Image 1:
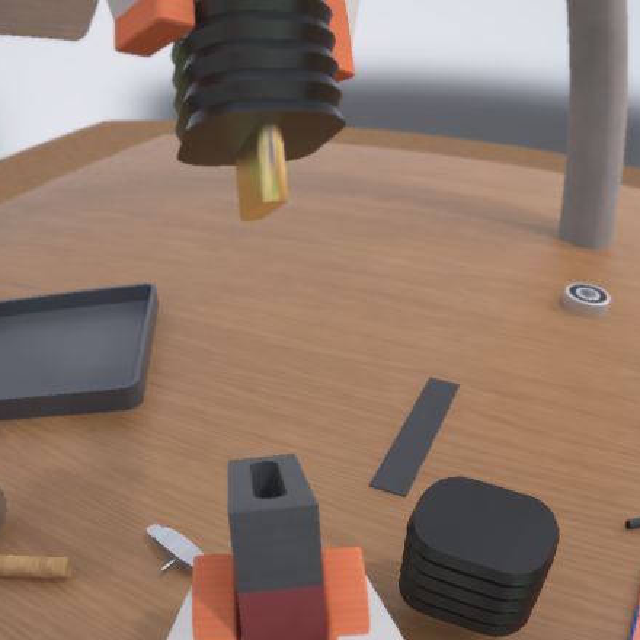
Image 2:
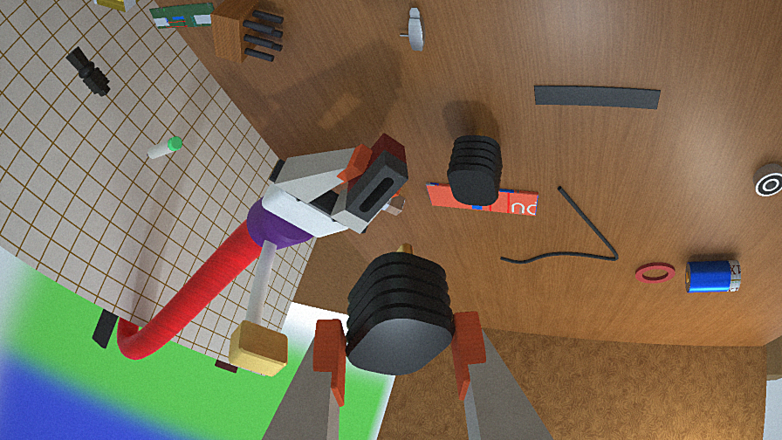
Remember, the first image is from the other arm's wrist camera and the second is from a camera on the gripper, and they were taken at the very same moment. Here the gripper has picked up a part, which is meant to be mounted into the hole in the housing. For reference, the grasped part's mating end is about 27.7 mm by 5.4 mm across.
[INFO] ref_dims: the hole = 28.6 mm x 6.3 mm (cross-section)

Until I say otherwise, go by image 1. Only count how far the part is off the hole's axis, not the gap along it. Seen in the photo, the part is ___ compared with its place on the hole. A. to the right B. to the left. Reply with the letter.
A
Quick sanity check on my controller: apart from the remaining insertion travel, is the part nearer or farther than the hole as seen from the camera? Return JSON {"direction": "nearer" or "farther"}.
{"direction": "farther"}
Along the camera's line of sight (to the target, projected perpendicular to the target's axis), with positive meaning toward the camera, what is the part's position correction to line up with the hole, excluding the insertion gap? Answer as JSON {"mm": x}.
{"mm": 8.0}
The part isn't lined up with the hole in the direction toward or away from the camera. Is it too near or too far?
Too far
